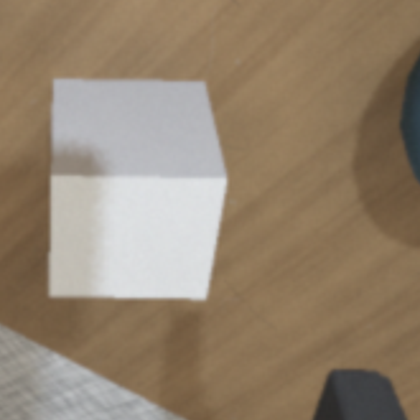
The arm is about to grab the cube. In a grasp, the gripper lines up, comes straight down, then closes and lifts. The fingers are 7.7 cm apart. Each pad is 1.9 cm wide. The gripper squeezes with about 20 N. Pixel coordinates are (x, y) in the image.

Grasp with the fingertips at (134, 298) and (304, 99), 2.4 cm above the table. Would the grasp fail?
Yes
